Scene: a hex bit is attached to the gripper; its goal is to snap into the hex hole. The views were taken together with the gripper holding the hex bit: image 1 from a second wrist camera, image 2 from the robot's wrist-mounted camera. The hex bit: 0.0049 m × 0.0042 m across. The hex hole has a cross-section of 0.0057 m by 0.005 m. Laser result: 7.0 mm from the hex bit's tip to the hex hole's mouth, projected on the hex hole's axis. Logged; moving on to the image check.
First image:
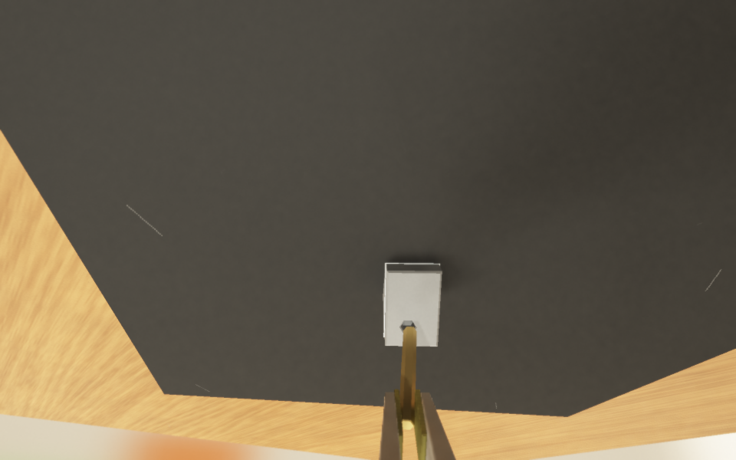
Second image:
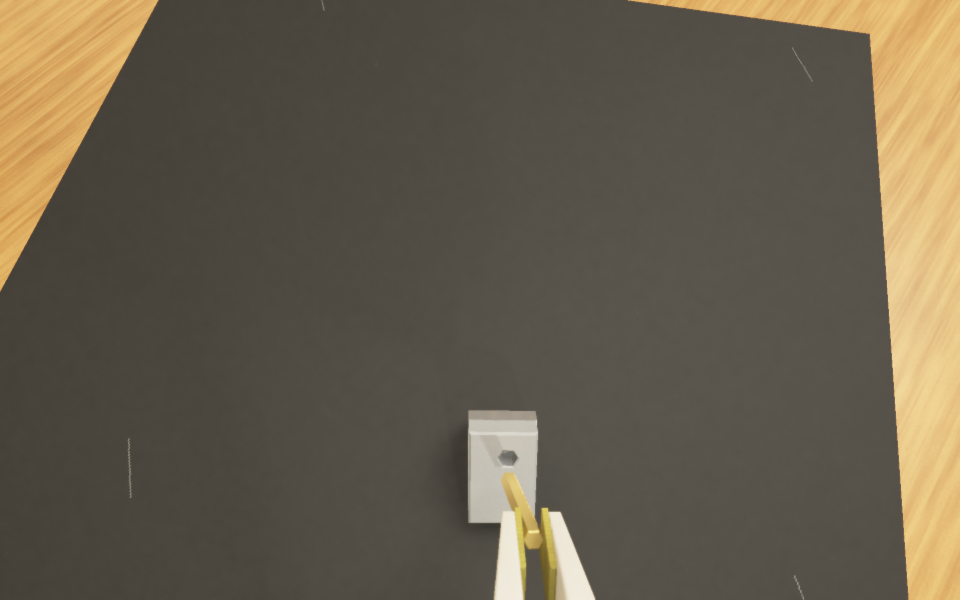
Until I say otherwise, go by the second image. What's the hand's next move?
Swing the hex bit's rear end 6.6 degrees left and 13.2 degrees to the far side, pivoting on its leading end. Move the hex bit 2.3 mm to the near side. Then slide it straight in.
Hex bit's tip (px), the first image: [410, 330]
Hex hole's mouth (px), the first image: [408, 327]
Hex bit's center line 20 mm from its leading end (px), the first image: [408, 372]
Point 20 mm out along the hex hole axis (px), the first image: [412, 355]
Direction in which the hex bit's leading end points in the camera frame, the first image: [0.11, -0.50, 0.86]
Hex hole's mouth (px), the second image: [508, 459]
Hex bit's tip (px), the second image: [508, 479]
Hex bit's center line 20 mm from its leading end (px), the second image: [519, 505]
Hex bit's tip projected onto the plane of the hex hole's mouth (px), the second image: [507, 466]
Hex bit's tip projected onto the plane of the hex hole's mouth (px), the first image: [408, 321]
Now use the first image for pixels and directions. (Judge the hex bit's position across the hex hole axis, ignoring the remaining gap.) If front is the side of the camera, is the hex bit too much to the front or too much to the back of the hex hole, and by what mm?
Too much to the front, 2.3 mm.
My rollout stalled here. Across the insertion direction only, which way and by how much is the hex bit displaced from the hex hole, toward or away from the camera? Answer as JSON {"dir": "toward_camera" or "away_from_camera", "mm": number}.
{"dir": "toward_camera", "mm": 2.3}
